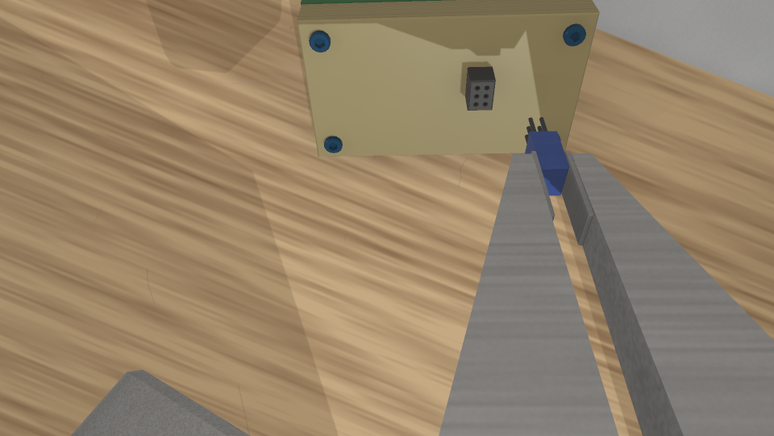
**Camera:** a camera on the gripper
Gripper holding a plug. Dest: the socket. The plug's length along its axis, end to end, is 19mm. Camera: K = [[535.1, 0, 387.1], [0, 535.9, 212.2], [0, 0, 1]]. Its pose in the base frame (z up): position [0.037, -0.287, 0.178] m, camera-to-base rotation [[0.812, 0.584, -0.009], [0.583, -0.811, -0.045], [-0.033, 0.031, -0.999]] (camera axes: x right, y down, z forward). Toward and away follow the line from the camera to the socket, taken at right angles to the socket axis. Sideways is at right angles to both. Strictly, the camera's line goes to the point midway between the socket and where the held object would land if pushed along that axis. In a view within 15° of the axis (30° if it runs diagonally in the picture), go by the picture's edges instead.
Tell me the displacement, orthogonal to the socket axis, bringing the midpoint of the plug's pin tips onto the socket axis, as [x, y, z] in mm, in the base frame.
[-5.6, -8.5, -3.2]
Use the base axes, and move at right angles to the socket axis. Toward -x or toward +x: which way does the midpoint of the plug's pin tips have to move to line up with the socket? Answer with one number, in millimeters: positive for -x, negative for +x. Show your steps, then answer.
Move to the right ≈ -10.5 mm, along [0.62, 0.75, 0.21]
Move further from the camera ≈ 1.4 mm, along [0.67, -0.37, -0.64]
x: -10.5 × 0.62 + 1.4 × 0.67 = -5.6 mm
Answer: 5.6
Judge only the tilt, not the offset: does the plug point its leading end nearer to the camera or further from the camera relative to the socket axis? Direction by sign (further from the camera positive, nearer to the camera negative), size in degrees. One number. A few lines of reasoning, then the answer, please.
If it were straight, the plug would be seen about 38° from end-on
It's seen about 41° from end-on
Its tail end leans 41 - 38 = 3° further from the camera, so its leading end points nearer to the camera
Answer: -3
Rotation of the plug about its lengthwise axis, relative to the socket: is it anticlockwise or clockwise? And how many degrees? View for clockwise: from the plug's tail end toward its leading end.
1 degree clockwise
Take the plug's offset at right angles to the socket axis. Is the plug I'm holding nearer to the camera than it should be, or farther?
It's nearer than it should be.
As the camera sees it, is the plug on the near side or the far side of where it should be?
the near side
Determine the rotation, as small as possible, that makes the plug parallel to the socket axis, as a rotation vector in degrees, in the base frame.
[-2, -3, -1]
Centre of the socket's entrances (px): (481, 96)
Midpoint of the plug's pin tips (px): (533, 127)
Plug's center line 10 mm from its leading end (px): (542, 155)
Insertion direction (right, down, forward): [0.01, -0.70, 0.71]
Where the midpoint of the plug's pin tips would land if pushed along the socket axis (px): (519, 80)
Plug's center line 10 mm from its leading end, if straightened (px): (542, 153)
